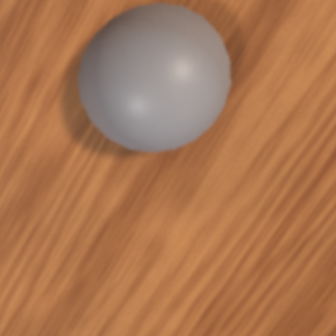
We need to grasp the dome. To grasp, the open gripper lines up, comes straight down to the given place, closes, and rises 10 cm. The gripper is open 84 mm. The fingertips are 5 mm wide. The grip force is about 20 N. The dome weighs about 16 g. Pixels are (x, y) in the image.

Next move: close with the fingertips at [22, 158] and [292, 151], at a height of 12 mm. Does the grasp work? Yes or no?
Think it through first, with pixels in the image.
Way in: clear.
The fingers overlap it by 2 mm from their tips.
They only catch its edge, so the first finger pushes it aside.
Answer: No
